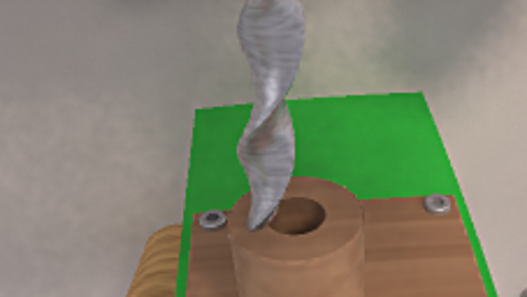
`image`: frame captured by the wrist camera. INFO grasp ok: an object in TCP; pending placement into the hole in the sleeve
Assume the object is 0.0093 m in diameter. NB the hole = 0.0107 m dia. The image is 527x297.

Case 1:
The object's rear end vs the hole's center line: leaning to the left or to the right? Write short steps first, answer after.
Leading end at (262, 213)
30 mm back along its center line: (268, 80)
If it were straight, that would be at (242, 61)
The difference has a component of 24.7 px to the right
At about 6.86 px/mm, that's 24.7 / 6.86 = 3.6 mm
Its rear end leans asin(3.6 / 30) = 7° that way, so its leading end points to the left
=> Right
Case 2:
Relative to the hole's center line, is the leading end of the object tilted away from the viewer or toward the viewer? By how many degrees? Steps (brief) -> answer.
If it were straight, the object would be seen about 51° from end-on
It's seen about 41° from end-on
Its rear end leans 51 - 41 = 10° toward the viewer, so its leading end points away from the viewer
=> 10° away
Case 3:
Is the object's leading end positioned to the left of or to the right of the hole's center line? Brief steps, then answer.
Leading end at (262, 213), hole at (295, 215)
Gap along the axis ≈ 0.8 mm
Pushed straight in, it lands at (263, 217)
Its miss has a component of 32.3 px to the left
Scale that way ≈ 5.67 px/mm
Offset = 32.3 / 5.67 = 5.7 mm
=> Left
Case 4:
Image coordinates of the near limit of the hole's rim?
(298, 234)
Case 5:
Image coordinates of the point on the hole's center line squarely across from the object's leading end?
(295, 212)
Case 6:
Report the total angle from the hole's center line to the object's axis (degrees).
13
